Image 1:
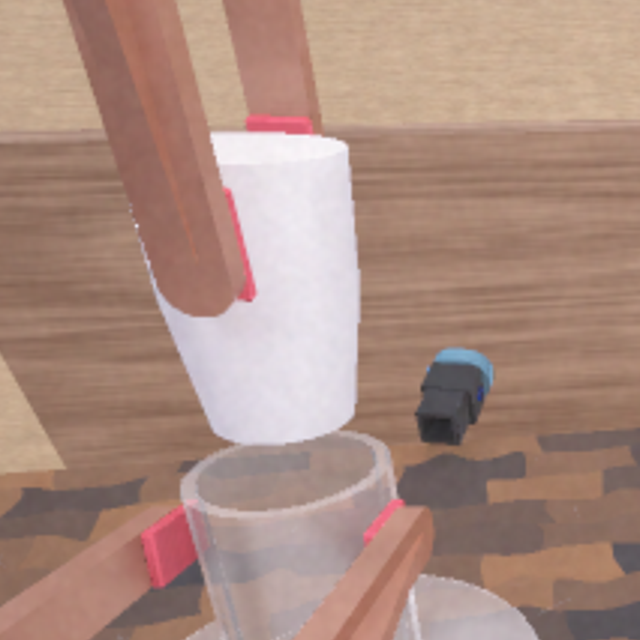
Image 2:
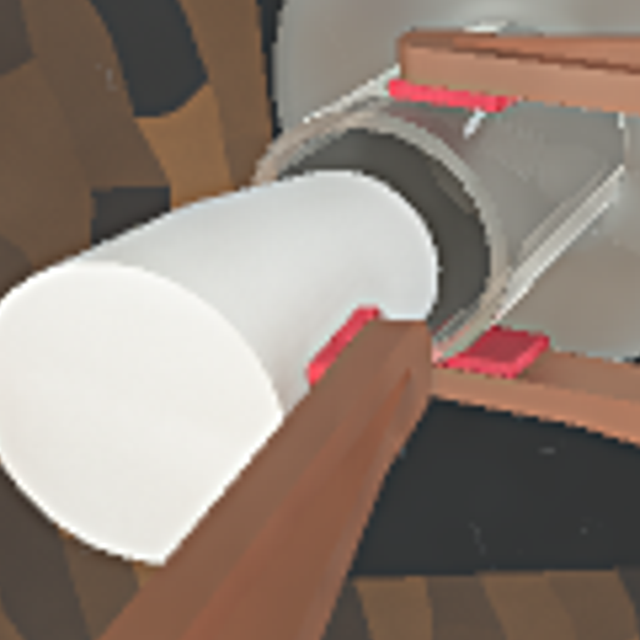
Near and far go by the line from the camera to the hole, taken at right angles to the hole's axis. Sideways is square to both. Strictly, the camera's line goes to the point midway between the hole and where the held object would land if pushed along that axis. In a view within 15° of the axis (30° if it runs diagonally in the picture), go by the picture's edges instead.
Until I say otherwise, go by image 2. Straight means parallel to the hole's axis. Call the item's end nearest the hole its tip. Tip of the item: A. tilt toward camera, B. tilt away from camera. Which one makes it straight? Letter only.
A

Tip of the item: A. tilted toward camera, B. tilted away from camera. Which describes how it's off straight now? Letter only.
B

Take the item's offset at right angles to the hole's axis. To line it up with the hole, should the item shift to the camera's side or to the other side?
the other side

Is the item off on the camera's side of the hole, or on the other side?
the camera's side

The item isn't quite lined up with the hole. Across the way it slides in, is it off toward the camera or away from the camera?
toward
